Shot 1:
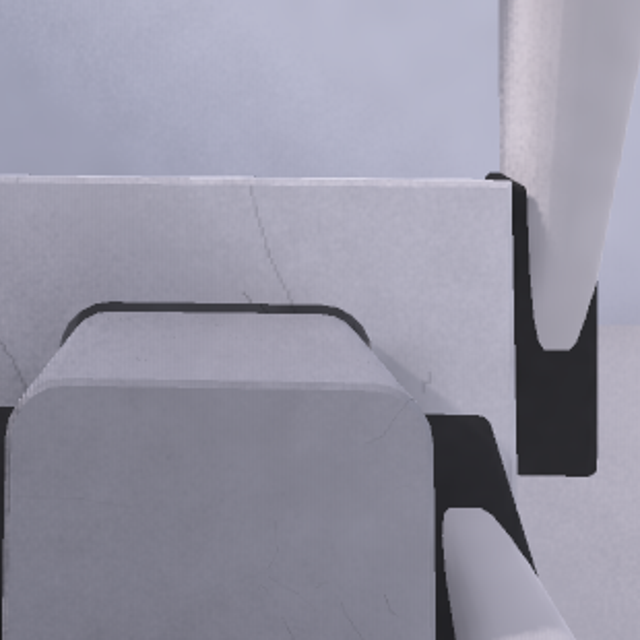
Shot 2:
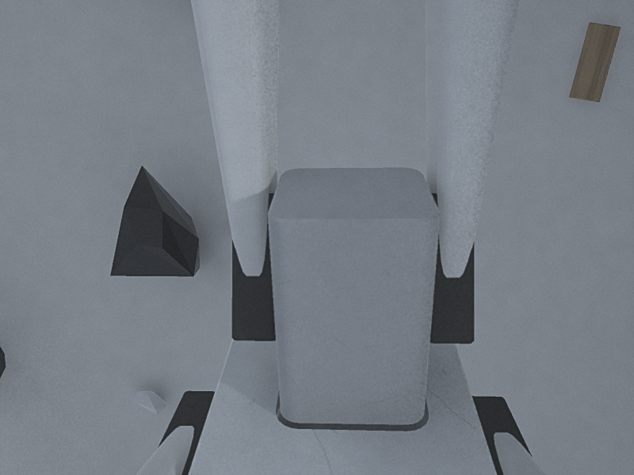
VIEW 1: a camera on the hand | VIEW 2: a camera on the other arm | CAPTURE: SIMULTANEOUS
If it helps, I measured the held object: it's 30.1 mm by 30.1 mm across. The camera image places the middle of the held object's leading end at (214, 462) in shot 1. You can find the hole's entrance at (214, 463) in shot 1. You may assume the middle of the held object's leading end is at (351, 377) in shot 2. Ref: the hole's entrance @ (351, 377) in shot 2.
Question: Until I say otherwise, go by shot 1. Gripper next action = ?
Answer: It's lined up and straight, so slide it straight in.
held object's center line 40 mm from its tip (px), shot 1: (217, 580)
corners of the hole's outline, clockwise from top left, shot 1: (60, 301), (372, 305), (375, 632), (55, 623)
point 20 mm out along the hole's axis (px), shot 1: (214, 511)
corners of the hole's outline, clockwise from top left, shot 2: (287, 335), (413, 337), (432, 431), (272, 428)
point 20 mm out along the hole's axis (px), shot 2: (352, 302)
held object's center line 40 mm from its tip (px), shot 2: (352, 214)
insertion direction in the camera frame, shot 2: [0.02, 0.91, 0.42]
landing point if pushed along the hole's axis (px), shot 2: (351, 378)
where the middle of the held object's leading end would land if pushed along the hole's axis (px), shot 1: (214, 462)

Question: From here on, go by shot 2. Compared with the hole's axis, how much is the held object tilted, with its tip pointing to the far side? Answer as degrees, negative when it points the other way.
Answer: -0.2
